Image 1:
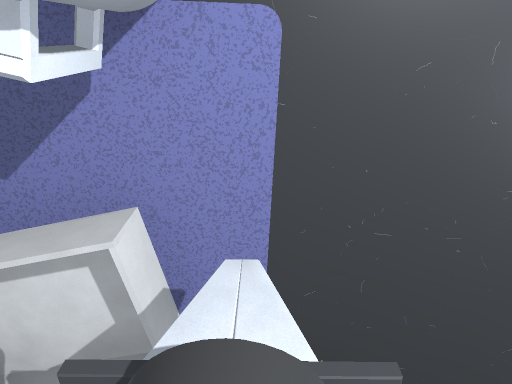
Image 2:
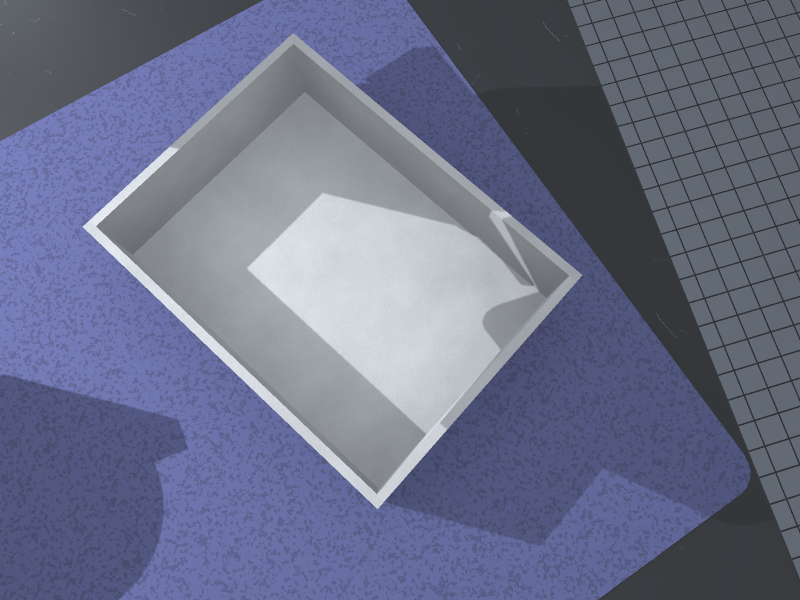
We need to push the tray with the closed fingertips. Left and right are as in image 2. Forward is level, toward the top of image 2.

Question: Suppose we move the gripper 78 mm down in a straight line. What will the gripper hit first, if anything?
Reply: The table
